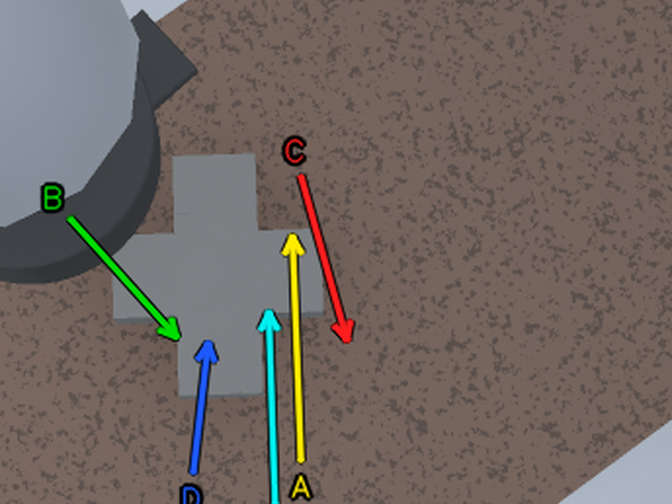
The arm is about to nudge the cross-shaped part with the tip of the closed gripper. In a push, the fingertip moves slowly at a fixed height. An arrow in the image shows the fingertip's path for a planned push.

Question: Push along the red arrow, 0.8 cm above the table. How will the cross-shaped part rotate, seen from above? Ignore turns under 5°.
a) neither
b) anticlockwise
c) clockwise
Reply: c
